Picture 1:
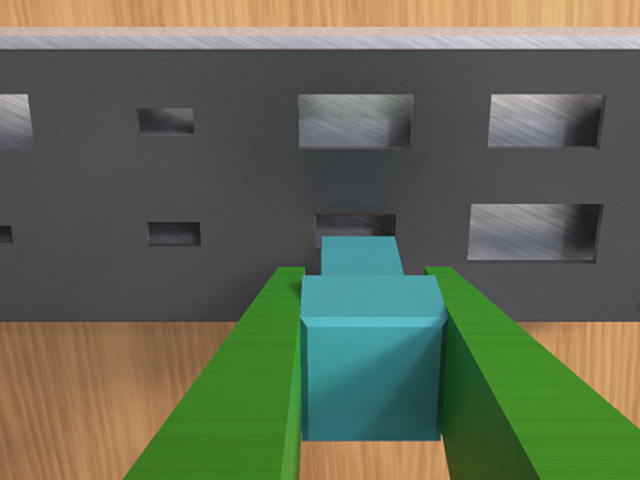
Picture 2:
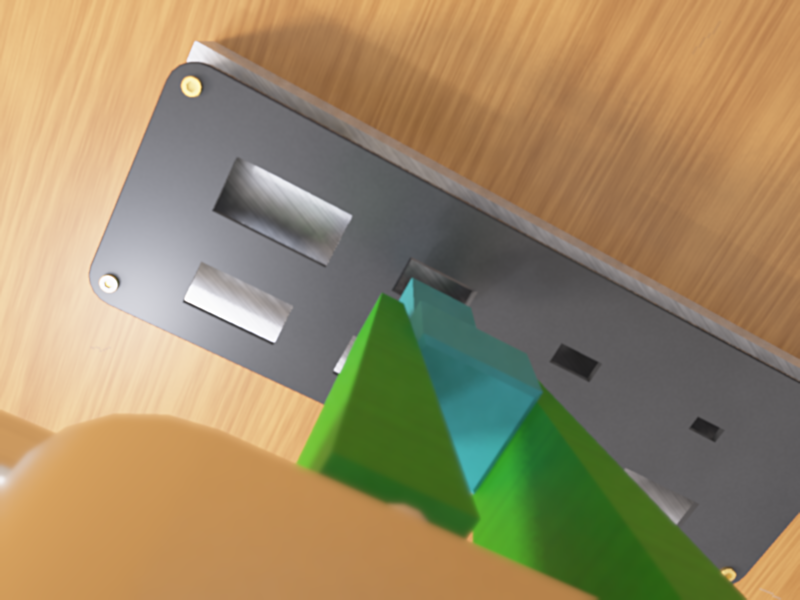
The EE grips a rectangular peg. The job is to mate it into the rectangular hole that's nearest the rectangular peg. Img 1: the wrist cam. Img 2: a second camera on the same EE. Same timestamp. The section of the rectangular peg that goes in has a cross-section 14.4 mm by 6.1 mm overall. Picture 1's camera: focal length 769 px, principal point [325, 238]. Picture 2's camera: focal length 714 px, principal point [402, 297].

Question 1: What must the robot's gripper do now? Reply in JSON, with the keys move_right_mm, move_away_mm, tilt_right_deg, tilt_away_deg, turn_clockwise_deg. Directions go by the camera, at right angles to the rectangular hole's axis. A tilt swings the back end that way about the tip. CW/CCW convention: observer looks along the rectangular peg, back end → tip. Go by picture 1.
{"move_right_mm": -0.4, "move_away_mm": 0.0, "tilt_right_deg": 0, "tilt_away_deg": 0, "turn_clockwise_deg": 0}
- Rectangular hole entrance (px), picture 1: [354, 234]
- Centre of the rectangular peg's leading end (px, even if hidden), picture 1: [357, 249]
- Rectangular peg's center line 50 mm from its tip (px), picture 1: [372, 382]
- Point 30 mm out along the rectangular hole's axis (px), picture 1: [360, 295]
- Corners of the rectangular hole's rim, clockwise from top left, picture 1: [315, 216], [393, 216], [391, 251], [315, 251]
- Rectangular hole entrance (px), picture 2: [434, 291]
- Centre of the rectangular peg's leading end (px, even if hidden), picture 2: [434, 303]
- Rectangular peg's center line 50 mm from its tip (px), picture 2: [449, 417]
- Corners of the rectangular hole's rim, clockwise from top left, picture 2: [411, 260], [474, 292], [457, 320], [395, 289]
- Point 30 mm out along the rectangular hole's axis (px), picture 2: [442, 343]
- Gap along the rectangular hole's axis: 9 mm
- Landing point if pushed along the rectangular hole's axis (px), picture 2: [432, 290]
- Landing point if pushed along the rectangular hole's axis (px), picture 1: [356, 234]
